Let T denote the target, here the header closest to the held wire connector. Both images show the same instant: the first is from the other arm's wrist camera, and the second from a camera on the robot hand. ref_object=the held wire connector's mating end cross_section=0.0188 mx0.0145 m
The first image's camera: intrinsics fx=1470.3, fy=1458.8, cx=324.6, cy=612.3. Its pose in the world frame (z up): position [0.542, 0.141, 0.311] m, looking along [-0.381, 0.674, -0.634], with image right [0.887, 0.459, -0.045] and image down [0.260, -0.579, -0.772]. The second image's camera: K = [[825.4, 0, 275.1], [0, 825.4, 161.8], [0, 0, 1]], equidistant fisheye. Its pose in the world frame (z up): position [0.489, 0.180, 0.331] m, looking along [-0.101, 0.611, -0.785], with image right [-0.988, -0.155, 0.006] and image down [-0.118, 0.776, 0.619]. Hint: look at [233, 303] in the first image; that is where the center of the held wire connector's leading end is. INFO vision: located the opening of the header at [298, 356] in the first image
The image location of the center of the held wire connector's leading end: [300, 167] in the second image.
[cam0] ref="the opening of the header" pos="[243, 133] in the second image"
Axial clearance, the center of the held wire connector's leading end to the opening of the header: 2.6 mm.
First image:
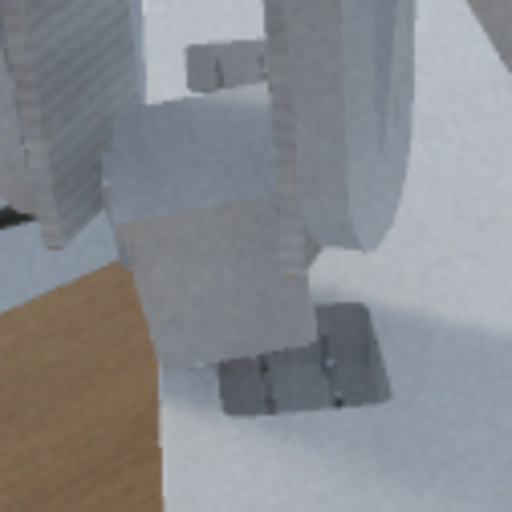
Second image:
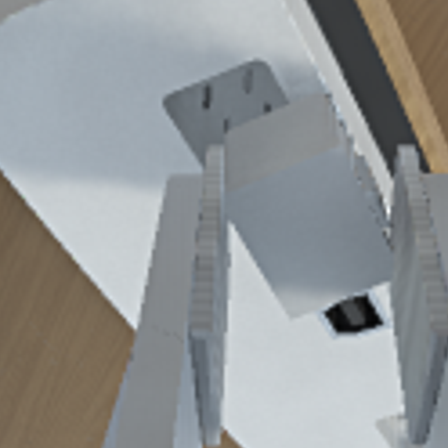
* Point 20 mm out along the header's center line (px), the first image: [284, 143]
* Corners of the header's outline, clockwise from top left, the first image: [211, 314], [366, 300], [395, 402], [222, 419]
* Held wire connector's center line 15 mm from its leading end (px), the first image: [199, 156]
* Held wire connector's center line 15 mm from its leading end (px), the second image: [313, 234]
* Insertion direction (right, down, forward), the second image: [-0.01, -0.62, 0.79]
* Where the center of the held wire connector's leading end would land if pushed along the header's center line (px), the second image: [300, 155]
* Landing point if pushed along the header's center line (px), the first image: [235, 328]

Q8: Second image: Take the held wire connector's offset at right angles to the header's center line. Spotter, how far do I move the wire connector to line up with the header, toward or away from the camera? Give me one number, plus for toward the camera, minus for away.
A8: +3.6 mm

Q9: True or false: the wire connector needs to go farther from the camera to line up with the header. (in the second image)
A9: False

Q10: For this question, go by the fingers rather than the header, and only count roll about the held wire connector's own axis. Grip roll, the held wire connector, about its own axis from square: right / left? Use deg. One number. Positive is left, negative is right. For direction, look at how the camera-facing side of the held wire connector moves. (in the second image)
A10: 24.4

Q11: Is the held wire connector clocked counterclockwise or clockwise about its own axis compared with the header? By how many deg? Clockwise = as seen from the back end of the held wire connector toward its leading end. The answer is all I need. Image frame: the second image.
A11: Clockwise, 0.6 degrees

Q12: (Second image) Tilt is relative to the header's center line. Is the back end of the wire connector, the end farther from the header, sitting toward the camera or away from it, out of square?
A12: Toward the camera

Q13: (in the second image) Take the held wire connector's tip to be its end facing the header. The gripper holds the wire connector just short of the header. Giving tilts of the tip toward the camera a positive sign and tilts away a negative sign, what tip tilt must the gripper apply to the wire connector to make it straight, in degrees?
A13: +7.4°

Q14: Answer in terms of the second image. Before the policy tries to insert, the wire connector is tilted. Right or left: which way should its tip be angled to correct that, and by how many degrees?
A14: Right, 3.8 degrees

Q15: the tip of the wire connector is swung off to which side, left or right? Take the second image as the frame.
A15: left
